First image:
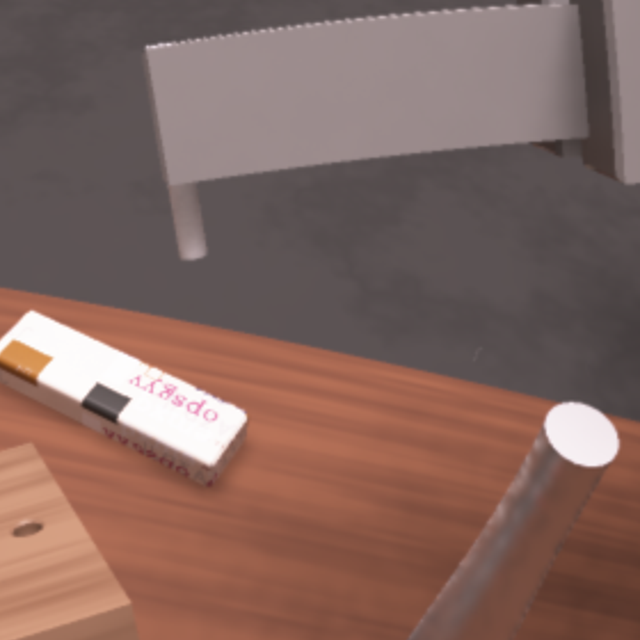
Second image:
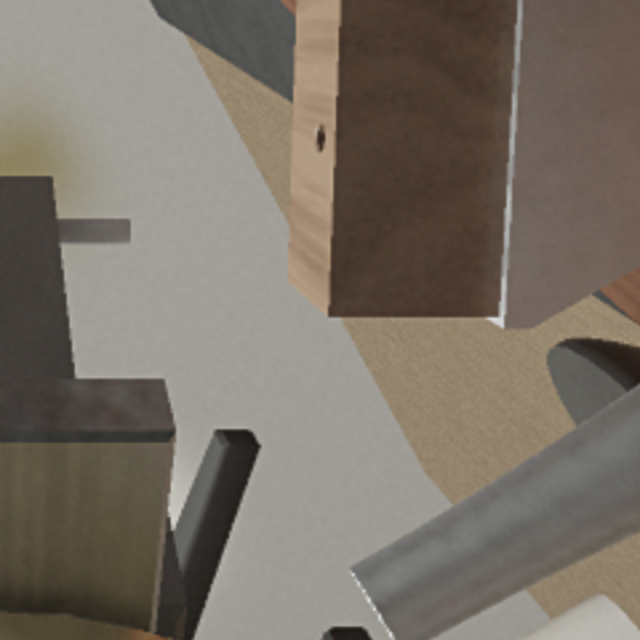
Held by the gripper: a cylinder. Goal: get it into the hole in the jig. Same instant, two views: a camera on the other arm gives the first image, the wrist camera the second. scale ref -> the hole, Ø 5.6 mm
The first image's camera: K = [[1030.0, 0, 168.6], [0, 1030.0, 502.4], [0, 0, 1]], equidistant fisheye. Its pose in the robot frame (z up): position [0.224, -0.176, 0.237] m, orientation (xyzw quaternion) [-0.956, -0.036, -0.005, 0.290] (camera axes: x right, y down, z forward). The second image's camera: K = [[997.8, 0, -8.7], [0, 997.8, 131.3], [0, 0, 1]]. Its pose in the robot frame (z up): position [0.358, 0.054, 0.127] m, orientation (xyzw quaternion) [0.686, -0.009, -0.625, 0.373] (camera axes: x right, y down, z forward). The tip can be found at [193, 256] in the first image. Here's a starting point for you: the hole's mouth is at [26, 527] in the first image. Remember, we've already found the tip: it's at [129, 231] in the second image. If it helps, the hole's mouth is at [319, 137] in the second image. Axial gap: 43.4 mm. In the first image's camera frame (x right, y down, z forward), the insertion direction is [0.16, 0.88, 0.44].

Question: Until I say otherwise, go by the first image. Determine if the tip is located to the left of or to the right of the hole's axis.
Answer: right
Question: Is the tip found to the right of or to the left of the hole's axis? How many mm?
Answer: 36.3 mm right
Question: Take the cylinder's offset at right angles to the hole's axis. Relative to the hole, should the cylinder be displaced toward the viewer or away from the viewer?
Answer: Away from the viewer
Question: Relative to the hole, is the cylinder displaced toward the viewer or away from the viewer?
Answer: Toward the viewer
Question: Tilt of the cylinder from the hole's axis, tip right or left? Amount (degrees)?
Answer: 0.0 deg
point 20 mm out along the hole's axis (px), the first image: [1, 425]
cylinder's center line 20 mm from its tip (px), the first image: [173, 132]
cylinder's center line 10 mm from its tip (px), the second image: [70, 231]
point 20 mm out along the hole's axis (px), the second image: [221, 137]
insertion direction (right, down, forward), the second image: [1.00, 0.00, 0.00]
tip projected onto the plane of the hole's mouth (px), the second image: [383, 231]
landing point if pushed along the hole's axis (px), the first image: [231, 498]
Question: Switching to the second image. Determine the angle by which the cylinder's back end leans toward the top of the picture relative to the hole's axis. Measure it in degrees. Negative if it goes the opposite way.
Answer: 0.0
